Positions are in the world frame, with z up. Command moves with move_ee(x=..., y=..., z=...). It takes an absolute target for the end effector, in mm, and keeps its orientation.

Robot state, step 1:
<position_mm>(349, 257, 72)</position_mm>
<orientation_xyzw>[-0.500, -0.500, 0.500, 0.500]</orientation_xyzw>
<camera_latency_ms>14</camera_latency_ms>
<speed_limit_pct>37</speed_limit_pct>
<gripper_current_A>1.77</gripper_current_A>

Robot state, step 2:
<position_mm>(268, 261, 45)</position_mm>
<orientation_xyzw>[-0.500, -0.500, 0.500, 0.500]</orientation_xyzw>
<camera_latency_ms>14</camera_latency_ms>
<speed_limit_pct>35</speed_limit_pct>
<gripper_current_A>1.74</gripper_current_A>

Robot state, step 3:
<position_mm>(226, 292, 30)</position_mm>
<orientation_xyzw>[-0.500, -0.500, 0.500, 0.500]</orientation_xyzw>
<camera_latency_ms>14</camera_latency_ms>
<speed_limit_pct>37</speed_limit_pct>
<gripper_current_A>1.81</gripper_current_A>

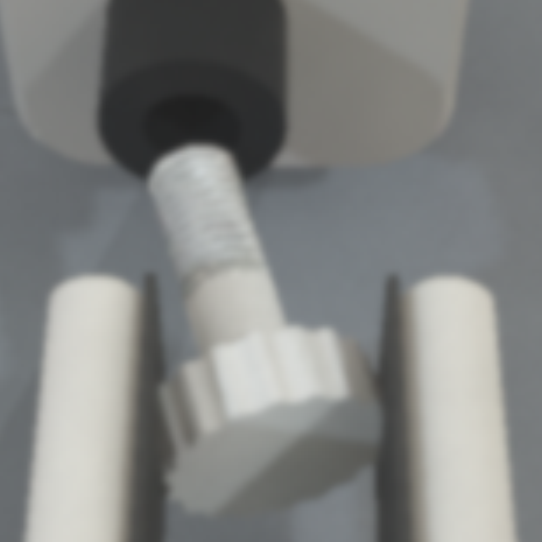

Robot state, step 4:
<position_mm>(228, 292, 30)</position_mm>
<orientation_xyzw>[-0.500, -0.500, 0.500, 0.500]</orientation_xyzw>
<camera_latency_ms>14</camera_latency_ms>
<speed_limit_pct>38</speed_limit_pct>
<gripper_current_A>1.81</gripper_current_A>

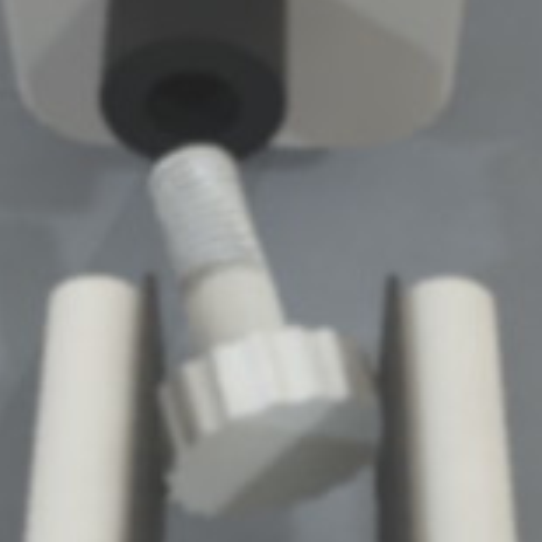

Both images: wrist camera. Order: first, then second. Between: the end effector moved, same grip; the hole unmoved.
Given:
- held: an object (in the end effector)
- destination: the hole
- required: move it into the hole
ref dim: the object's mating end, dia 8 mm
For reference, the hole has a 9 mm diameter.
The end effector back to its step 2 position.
move_ee(x=268, y=261, z=45)
